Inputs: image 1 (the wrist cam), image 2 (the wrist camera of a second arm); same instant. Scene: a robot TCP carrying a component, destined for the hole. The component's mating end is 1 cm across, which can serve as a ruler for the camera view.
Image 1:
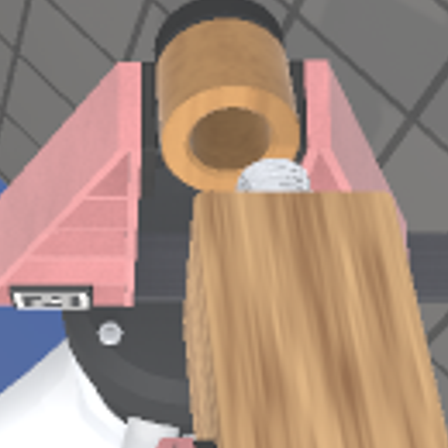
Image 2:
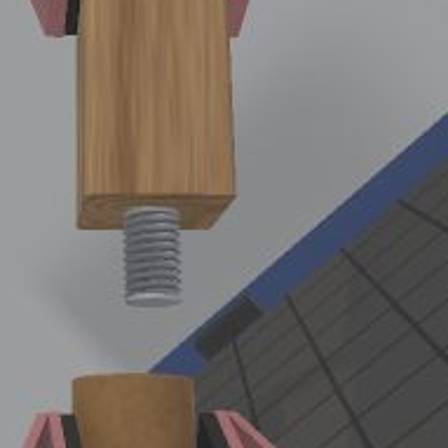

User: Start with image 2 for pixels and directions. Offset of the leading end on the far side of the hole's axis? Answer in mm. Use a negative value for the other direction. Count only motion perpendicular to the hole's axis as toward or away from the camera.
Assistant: 4.1
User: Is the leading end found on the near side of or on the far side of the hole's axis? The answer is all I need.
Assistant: Far side
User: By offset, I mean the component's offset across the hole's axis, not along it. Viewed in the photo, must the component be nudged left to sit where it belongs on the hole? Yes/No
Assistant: Yes
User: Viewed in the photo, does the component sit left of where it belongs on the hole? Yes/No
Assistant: No
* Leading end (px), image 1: (272, 184)
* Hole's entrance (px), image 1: (230, 142)
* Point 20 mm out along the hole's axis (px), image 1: (243, 237)
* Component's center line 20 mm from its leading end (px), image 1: (288, 287)
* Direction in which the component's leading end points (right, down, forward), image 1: [0.02, -0.66, 0.75]
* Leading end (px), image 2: (152, 302)
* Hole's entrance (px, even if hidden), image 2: (132, 379)
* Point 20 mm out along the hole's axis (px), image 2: (130, 259)
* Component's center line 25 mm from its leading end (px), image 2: (150, 160)
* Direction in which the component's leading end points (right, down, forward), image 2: [-0.02, 0.98, -0.18]
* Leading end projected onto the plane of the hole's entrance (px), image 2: (154, 381)
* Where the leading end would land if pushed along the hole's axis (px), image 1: (262, 123)
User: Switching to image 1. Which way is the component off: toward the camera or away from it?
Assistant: Toward the camera, 2.7 mm.
